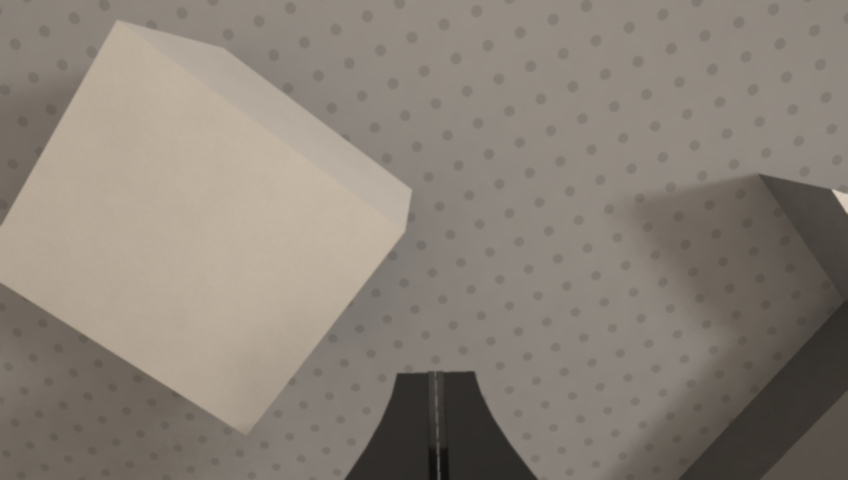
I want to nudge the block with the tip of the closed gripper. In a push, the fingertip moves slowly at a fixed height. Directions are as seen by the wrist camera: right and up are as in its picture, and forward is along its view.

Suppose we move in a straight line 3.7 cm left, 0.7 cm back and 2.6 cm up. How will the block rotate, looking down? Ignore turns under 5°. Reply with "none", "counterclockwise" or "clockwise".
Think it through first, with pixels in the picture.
The push goes from (436, 389) to (271, 280).
In the picture, it goes mostly left.
The center of mass is at (233, 221). Projected to the push's height, it's at (206, 238).
The push's line passes through the center of mass.
Pushing left, through the center of mass, slides it with almost no turn.
Answer: none

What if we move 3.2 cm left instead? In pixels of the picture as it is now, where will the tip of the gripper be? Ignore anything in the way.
(299, 389)

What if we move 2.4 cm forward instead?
(434, 364)

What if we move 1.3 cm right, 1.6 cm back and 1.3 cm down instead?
(502, 472)

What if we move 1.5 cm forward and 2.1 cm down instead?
(434, 453)

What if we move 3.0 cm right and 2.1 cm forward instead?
(541, 367)

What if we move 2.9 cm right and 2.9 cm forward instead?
(532, 360)

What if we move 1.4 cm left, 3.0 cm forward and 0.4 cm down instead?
(385, 374)
